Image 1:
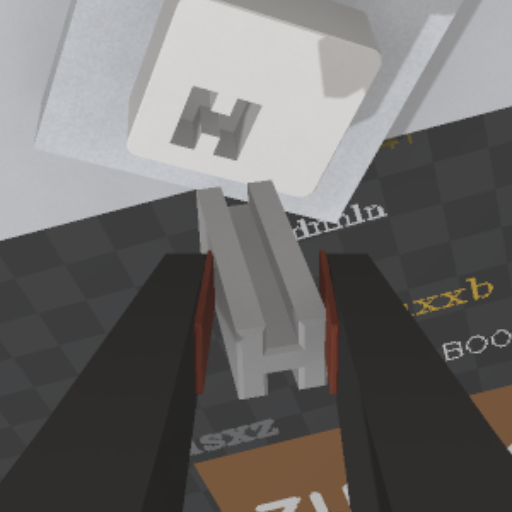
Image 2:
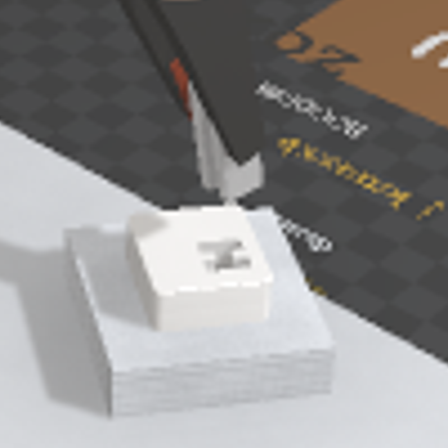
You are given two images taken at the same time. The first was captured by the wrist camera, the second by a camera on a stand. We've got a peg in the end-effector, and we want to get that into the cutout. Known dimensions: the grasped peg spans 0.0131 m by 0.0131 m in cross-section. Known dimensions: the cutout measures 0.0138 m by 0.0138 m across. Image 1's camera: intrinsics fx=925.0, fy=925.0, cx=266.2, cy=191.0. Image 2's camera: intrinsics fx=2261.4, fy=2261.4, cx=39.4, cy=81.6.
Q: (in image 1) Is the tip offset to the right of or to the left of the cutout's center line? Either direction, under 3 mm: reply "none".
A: none
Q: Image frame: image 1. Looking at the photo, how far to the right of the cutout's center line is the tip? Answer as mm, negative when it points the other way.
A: +2.1
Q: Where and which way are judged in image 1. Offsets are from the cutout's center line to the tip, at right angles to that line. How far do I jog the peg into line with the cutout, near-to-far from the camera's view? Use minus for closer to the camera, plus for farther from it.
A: -3.5 mm
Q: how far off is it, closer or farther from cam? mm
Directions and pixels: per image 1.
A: farther, 3.5 mm
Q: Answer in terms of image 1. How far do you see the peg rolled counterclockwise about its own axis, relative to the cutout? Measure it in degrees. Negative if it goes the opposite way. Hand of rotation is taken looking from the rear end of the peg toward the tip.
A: +22
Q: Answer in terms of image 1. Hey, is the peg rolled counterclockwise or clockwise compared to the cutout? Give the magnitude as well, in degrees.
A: 22° counterclockwise
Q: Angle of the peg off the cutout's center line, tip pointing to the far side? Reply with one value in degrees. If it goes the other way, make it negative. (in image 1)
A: +7
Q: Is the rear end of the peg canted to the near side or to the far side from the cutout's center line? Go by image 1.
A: Near side
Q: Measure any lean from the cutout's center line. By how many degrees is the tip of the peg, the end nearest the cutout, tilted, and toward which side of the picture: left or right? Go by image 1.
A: 7° to the left
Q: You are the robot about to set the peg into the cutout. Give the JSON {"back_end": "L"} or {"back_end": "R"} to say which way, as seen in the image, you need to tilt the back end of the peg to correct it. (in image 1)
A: {"back_end": "L"}
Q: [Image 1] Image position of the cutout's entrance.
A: (215, 124)
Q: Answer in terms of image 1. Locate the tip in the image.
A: (235, 214)
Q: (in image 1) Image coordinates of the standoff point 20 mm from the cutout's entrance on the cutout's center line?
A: (220, 190)
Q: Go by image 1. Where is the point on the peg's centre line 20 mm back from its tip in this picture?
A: (258, 283)
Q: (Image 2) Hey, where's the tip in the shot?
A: (232, 186)
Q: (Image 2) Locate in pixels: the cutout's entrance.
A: (223, 254)
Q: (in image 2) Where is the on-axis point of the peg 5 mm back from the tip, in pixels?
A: (231, 172)
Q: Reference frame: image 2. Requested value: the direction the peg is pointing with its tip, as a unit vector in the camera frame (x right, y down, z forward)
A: [0.15, 0.85, 0.51]
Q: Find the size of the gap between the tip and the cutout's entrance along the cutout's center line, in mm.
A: 22.8
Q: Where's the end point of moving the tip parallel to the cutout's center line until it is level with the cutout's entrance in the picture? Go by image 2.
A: (228, 247)
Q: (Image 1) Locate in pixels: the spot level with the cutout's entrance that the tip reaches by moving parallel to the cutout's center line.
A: (227, 138)
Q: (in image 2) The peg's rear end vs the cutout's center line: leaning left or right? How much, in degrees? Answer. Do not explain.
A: 10° left
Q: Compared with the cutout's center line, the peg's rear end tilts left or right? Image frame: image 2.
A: Left
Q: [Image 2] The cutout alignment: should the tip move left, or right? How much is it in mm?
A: 1.2 mm left
